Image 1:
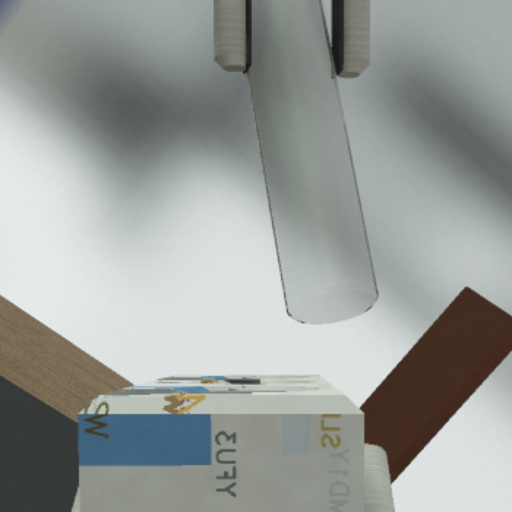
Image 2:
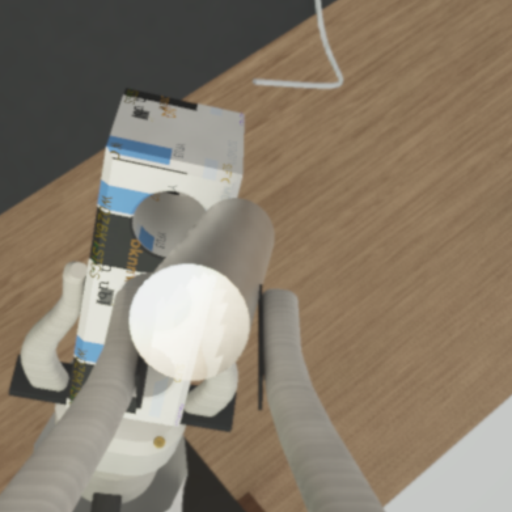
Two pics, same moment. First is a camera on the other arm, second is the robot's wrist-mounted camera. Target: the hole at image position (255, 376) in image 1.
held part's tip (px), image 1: [333, 308]
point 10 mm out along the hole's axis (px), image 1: [255, 327]
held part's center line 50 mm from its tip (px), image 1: [296, 102]
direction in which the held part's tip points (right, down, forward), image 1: [0.15, 0.96, -0.24]
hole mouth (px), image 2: [171, 226]
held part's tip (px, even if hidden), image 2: [236, 235]
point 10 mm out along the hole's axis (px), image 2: [168, 245]
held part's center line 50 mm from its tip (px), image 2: [212, 279]
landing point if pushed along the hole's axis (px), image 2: [237, 208]
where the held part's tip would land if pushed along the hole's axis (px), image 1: [333, 375]
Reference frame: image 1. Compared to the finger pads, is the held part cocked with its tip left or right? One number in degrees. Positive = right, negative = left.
4
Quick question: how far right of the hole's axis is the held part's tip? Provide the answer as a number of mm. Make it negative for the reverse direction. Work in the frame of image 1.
16.2
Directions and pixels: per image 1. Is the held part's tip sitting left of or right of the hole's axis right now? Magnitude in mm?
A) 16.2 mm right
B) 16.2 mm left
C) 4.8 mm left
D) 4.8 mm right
A
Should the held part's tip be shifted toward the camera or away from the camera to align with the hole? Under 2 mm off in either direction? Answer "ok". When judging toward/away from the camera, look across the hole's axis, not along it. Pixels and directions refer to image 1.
toward
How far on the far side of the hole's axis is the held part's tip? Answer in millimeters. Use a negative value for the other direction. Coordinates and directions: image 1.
9.9
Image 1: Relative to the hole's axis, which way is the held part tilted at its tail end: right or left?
left
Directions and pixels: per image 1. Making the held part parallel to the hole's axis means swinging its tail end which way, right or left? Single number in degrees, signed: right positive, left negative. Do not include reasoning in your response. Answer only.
9
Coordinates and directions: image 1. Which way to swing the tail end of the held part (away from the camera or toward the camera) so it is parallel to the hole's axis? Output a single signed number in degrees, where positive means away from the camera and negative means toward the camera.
-20
